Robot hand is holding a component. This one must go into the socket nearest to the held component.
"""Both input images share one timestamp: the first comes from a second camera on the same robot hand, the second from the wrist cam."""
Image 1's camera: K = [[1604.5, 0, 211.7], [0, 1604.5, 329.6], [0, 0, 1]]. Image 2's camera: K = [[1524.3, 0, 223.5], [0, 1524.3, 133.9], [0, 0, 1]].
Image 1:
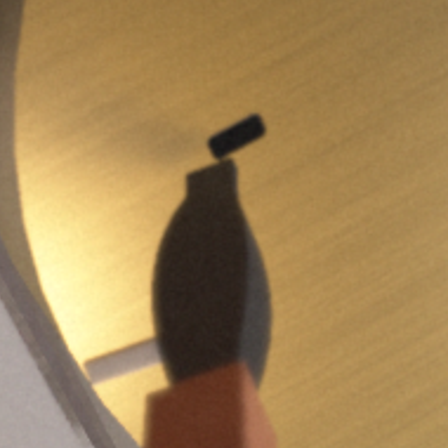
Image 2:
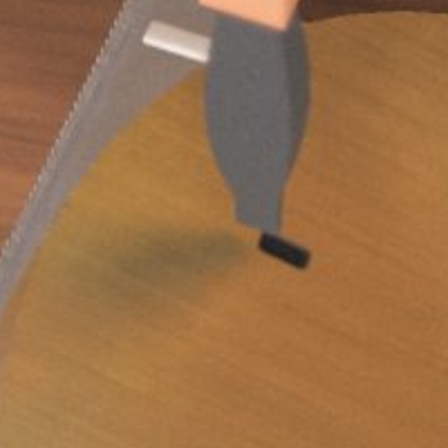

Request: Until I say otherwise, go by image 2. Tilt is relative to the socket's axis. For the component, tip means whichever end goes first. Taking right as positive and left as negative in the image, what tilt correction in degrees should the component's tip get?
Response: -18°
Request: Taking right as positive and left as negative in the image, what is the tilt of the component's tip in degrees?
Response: 18°
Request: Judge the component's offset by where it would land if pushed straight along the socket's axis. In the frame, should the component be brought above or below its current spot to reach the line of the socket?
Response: Below
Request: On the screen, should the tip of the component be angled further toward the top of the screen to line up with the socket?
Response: Yes
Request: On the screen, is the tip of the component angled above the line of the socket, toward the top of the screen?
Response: No
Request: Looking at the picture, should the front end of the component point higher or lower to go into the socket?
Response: higher
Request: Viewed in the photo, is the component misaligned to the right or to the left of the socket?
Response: Left
